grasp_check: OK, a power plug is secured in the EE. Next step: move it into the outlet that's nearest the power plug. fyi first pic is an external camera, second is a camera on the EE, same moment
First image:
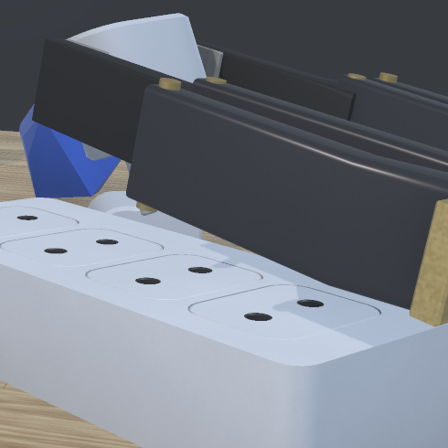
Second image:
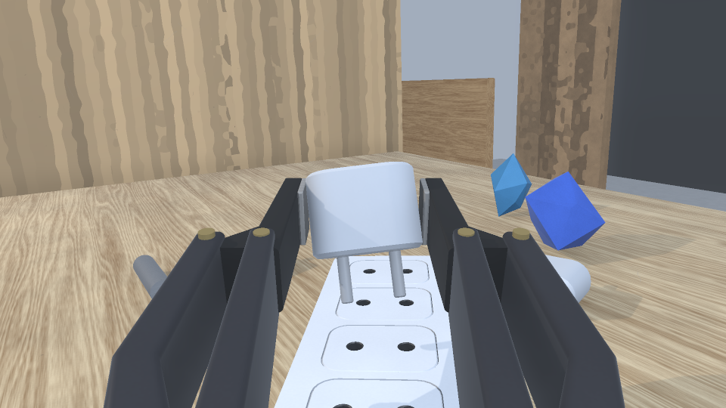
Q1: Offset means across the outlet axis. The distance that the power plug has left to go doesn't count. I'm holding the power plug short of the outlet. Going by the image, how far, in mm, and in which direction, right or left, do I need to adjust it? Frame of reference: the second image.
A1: 1.8 mm, right

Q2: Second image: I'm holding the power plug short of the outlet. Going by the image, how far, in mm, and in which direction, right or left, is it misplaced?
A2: 1.8 mm, left

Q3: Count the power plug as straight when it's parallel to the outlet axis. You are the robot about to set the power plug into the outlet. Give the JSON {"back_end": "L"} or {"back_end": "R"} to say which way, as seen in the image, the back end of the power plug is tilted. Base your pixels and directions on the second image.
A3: {"back_end": "L"}

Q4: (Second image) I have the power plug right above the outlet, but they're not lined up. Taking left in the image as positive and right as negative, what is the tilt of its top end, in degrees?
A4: 5°

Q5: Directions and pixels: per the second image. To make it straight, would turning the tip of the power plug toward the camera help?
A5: No

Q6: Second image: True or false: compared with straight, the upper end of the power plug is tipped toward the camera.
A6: False
